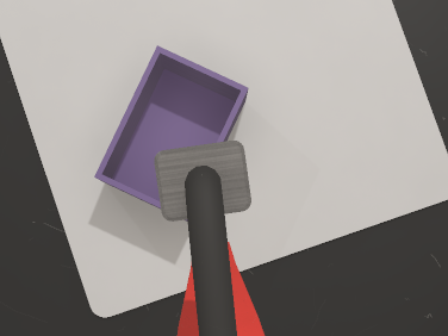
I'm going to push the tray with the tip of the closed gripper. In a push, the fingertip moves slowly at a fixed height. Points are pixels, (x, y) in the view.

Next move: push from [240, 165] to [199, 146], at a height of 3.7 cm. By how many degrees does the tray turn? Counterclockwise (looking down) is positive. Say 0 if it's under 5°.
0
